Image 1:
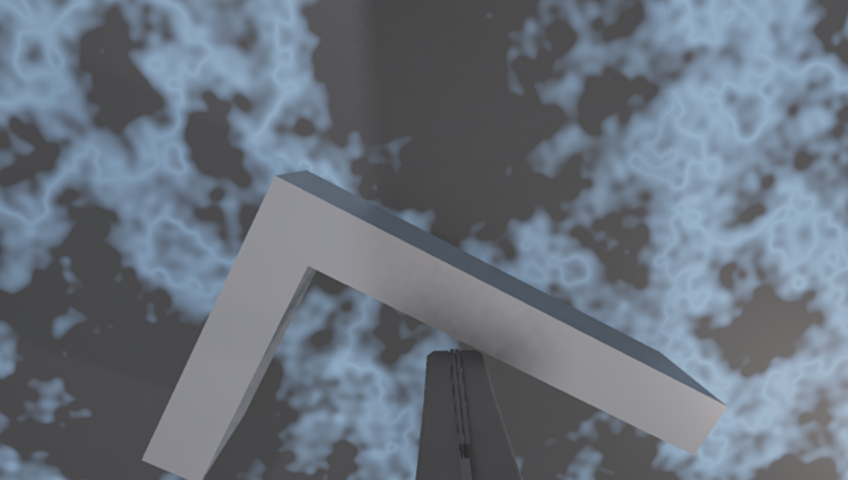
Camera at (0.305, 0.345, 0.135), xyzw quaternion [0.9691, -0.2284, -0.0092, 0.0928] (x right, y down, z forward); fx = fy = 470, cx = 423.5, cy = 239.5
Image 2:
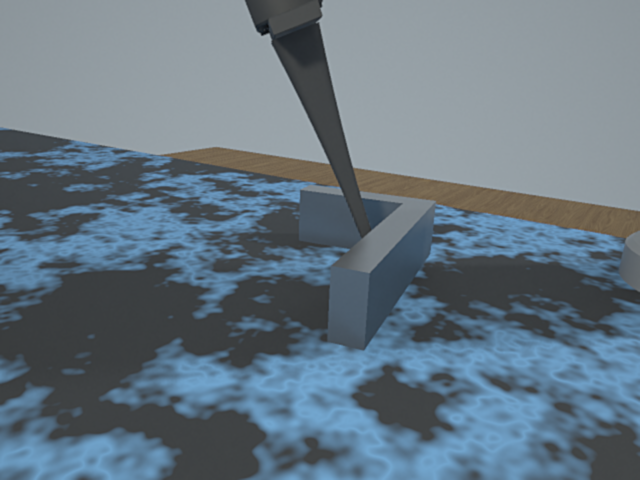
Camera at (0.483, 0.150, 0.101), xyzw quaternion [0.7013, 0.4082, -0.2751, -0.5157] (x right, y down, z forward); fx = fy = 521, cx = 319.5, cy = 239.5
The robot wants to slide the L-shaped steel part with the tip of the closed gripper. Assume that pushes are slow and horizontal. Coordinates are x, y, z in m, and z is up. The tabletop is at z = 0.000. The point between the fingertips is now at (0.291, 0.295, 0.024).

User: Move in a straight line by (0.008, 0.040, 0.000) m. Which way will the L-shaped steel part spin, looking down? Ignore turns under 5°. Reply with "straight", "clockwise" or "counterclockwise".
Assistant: counterclockwise

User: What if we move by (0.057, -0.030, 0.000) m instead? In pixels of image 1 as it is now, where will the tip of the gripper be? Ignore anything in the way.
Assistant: (703, 358)
